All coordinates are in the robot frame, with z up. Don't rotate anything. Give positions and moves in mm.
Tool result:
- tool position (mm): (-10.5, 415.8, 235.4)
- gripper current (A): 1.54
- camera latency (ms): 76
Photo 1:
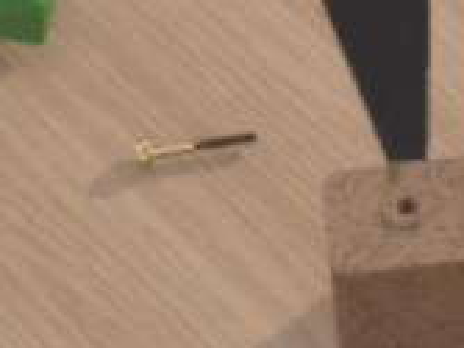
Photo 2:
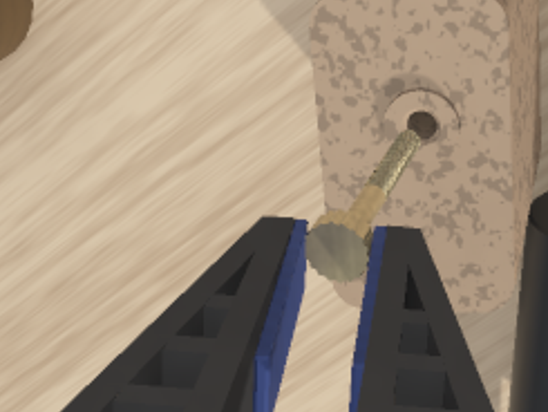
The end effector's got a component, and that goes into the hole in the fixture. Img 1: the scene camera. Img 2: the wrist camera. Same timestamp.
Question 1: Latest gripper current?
1.54 A
